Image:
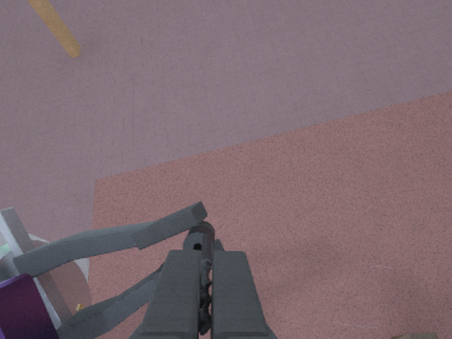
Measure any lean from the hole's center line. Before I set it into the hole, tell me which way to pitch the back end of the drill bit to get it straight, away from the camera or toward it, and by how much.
Toward the camera by 3°
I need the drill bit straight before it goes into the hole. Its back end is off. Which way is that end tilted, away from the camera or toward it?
Away from the camera.
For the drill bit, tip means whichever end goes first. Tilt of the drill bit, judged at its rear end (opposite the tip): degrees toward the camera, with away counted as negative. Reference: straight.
-3°
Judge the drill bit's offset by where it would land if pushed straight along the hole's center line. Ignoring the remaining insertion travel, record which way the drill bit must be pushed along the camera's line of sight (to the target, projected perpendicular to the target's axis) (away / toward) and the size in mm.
Away, 8.3 mm
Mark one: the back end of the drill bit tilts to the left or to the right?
right
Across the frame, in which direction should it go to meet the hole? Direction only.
left
